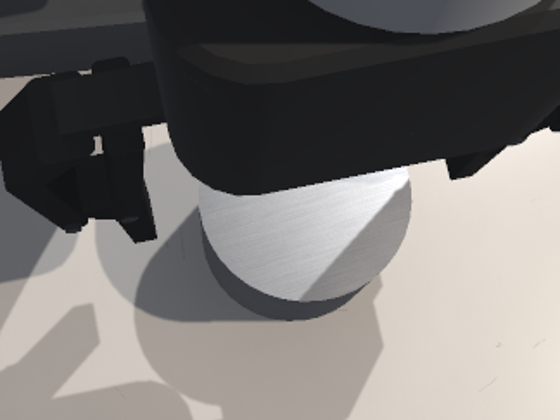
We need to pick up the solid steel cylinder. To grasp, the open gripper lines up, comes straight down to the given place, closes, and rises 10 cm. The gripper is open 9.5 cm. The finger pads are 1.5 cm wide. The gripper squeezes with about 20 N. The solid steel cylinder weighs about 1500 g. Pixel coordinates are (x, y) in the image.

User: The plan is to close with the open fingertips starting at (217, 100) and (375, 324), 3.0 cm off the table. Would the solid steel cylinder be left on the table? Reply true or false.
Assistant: false
